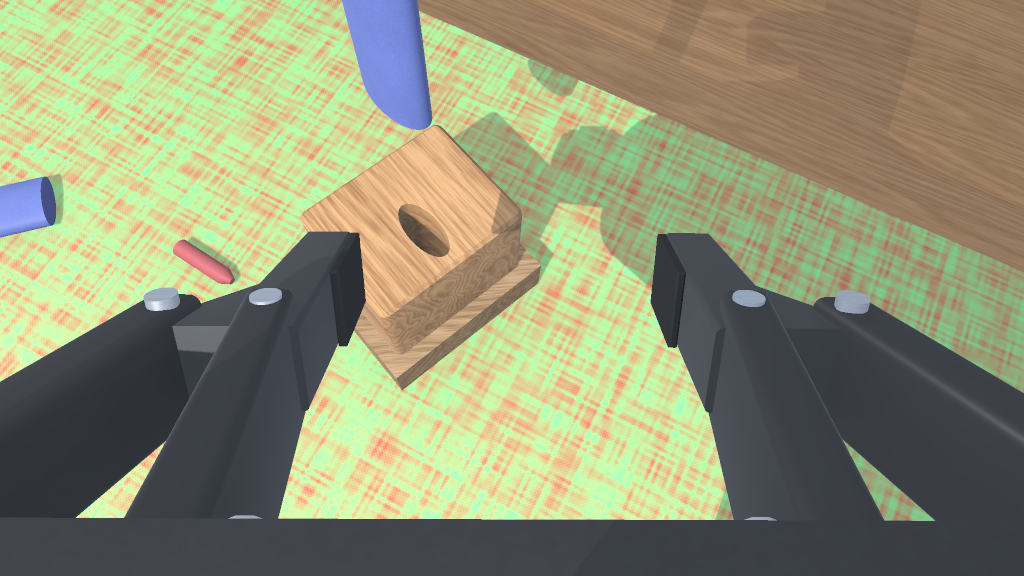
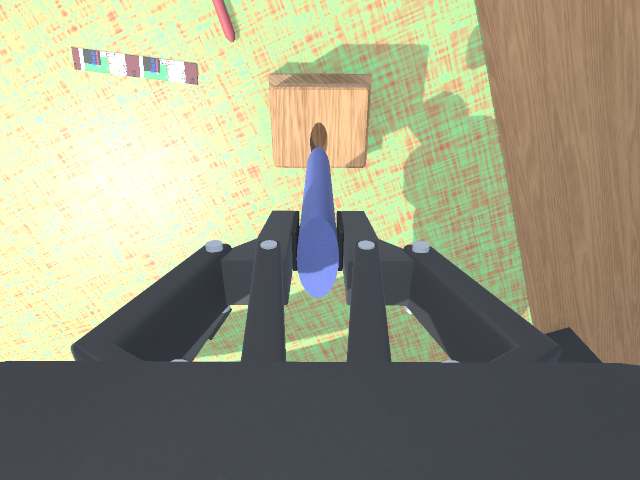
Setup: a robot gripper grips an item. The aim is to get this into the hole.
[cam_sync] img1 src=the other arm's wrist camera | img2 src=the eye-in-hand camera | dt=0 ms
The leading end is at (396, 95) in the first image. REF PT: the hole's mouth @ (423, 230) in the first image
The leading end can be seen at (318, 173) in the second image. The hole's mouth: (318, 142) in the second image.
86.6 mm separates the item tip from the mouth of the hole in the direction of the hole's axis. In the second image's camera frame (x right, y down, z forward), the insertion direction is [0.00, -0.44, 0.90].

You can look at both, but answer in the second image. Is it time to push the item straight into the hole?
Yes. It's lined up and straight, so push it straight in.
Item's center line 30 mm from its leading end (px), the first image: (382, 20)
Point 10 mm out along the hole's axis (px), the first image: (421, 218)
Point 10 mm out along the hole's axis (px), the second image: (318, 144)
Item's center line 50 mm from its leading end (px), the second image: (318, 205)
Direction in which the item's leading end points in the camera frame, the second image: [0.00, -0.44, 0.90]
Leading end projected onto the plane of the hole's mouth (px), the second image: (318, 142)
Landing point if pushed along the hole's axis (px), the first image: (423, 230)
